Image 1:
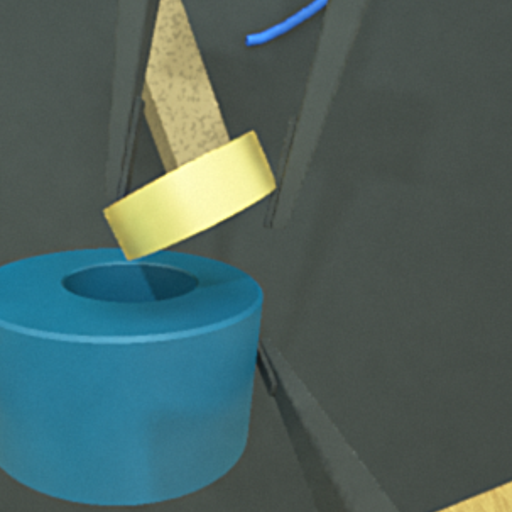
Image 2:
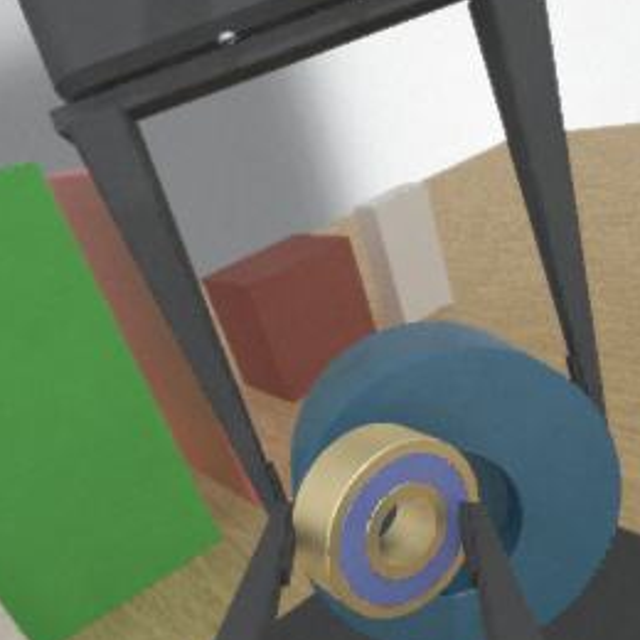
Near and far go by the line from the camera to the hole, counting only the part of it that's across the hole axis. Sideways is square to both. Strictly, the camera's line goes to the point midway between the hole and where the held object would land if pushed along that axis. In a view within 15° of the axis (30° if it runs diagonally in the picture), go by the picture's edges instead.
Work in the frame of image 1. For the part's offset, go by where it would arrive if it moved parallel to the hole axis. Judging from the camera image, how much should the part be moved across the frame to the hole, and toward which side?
19.5 mm toward the left
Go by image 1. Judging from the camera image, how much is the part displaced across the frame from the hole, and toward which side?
19.5 mm toward the right
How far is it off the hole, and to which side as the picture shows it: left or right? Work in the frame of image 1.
19.5 mm to the right
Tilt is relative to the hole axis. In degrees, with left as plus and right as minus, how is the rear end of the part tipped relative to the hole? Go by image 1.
+27°
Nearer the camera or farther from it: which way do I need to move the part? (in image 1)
Farther from it.
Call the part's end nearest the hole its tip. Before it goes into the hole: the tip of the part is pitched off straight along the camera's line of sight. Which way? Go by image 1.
Toward the lens
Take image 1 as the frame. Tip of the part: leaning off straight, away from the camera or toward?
Toward
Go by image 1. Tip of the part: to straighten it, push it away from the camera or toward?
Away
